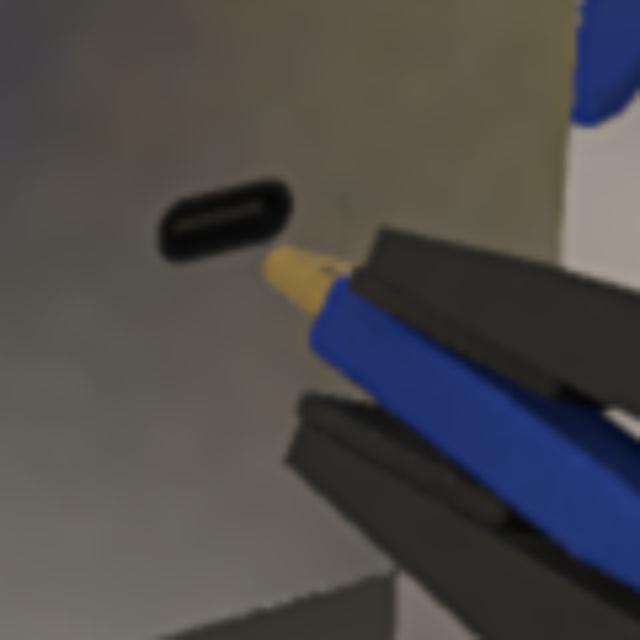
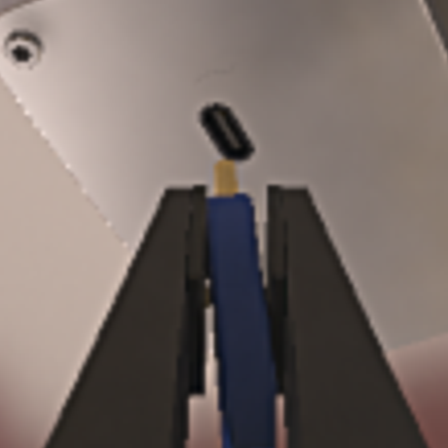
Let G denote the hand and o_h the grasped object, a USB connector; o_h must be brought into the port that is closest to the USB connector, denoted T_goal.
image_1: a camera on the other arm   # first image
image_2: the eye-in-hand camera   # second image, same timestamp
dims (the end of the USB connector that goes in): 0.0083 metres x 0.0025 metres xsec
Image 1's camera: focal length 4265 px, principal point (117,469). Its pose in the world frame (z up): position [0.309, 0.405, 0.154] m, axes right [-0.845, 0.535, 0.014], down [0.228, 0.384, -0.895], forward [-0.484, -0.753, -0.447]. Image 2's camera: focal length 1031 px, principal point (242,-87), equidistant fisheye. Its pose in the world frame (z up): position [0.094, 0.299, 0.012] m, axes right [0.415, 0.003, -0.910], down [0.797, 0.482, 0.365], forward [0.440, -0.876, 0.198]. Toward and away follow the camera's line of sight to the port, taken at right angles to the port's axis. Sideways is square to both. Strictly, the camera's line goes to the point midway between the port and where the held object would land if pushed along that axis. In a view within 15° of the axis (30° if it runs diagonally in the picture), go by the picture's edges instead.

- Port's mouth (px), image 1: (225,220)
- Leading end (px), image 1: (312,272)
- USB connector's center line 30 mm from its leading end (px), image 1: (613,499)
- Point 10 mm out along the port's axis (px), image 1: (316,276)
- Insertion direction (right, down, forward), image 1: [-0.53, -0.38, 0.75]
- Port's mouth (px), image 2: (226,133)
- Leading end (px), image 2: (225,184)
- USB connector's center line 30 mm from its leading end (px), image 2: (245,389)
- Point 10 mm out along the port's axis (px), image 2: (225,189)
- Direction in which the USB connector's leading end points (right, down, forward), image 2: [-0.08, -0.46, 0.89]
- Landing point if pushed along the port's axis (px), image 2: (225,132)
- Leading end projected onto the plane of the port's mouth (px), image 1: (227,220)
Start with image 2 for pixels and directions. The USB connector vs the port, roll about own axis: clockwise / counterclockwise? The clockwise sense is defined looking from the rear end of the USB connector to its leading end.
Clockwise
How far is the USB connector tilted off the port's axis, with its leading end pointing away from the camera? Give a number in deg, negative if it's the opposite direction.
1.6
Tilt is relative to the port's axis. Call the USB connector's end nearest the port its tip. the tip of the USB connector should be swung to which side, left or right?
right
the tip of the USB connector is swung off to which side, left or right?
left
